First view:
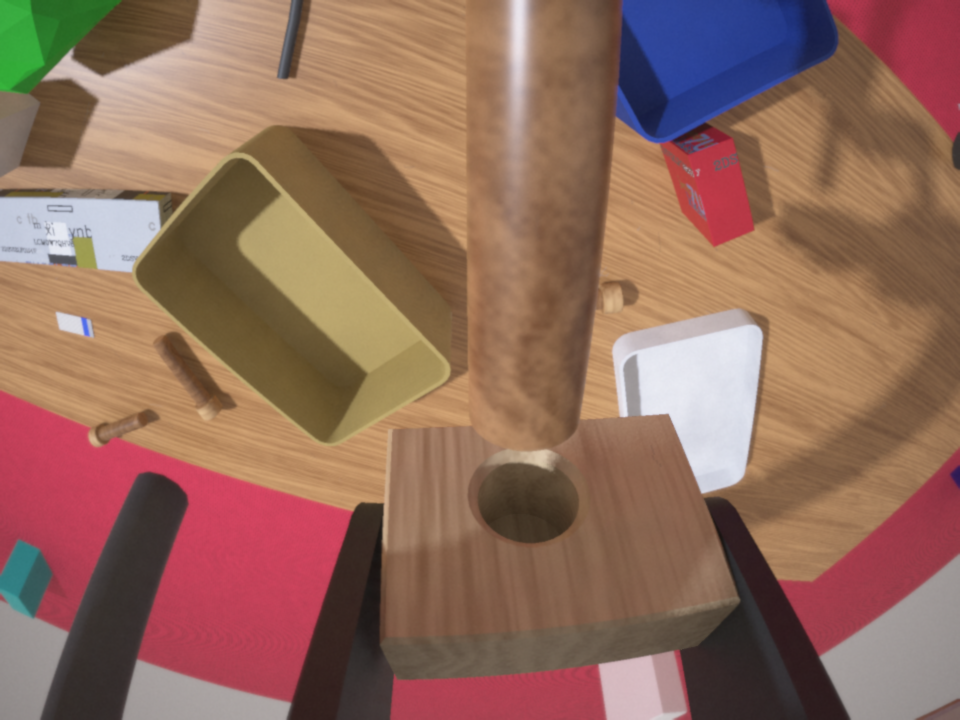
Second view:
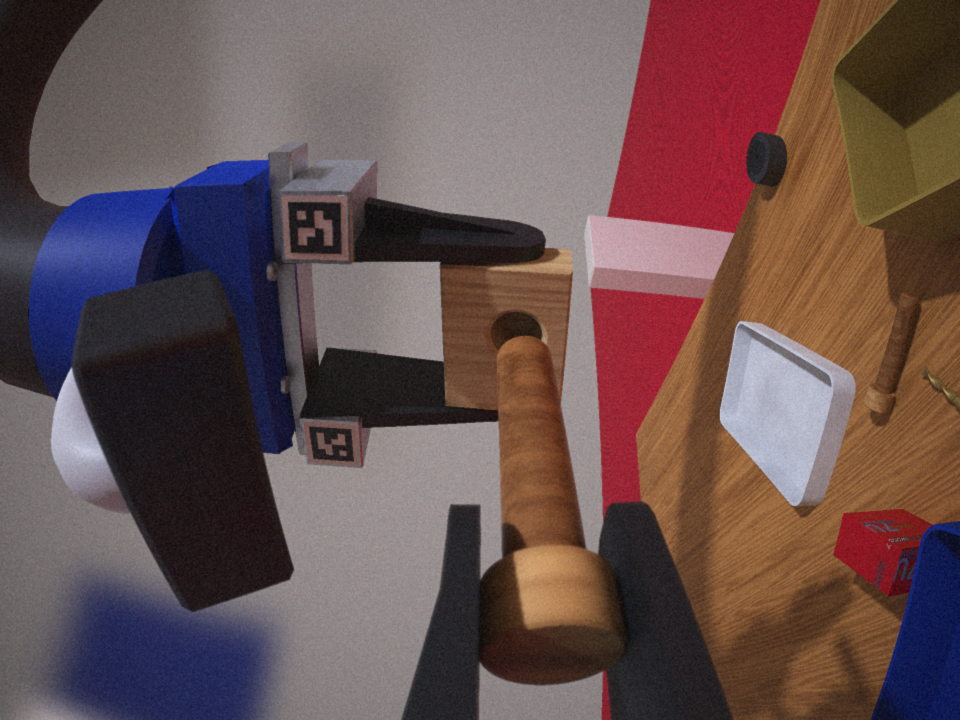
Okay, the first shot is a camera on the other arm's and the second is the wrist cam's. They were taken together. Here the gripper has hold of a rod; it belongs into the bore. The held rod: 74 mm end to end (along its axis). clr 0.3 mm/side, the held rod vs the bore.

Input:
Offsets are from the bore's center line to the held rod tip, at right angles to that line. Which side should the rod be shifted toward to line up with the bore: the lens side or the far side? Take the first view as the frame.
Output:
the lens side
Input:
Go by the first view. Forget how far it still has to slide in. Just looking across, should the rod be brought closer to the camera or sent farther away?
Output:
closer
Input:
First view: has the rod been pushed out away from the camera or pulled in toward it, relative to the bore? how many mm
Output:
pushed out away from the camera, 2.2 mm
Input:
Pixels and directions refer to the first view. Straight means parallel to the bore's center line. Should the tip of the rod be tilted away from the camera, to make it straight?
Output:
Yes
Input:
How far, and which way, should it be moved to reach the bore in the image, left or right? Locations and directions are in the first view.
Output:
1.8 mm right
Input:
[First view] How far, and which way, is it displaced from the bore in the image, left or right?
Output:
1.8 mm left
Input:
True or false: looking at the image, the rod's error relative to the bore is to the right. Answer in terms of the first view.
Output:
False
